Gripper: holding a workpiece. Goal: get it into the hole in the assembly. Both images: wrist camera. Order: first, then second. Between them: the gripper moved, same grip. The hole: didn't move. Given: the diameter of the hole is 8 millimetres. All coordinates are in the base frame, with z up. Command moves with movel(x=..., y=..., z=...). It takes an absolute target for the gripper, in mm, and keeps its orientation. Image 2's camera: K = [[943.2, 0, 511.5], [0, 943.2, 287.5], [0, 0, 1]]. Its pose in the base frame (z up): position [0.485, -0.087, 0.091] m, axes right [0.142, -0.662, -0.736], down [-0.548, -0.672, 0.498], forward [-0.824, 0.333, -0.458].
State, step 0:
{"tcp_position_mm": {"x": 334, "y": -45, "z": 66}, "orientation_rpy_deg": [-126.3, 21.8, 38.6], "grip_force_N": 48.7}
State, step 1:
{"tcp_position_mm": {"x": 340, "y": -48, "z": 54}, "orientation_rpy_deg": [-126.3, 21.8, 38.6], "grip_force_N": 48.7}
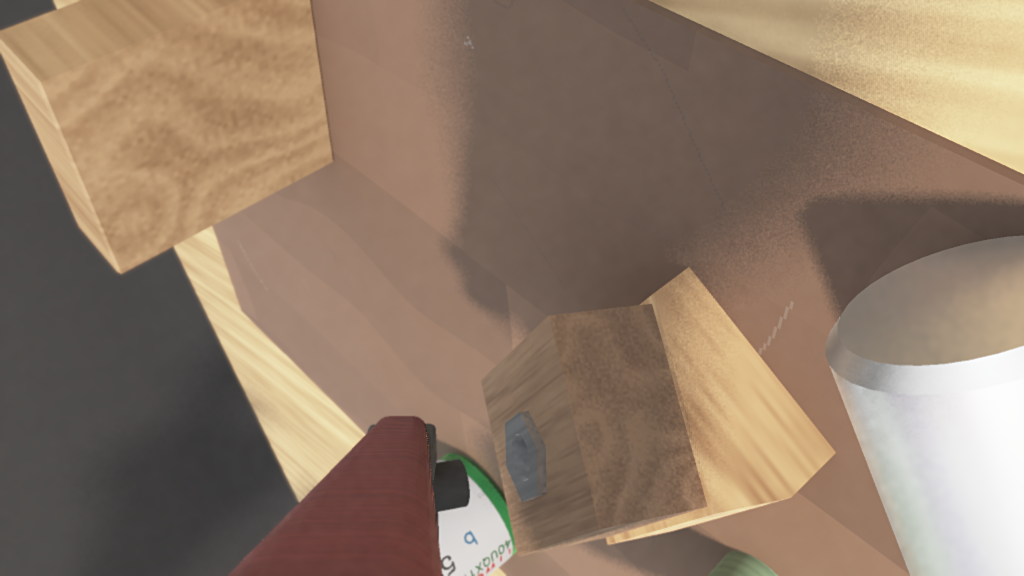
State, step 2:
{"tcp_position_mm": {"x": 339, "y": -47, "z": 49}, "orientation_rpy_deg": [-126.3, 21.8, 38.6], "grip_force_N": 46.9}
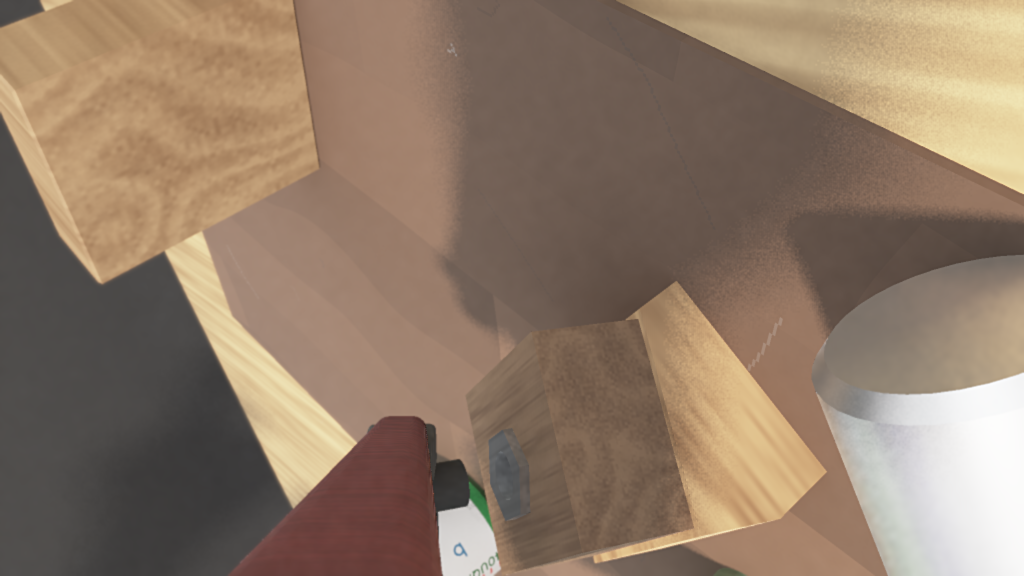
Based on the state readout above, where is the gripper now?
{"x": 339, "y": -47, "z": 49}
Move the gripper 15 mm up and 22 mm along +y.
movel(x=339, y=-25, z=64)
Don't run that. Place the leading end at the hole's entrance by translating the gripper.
movel(x=338, y=-50, z=42)
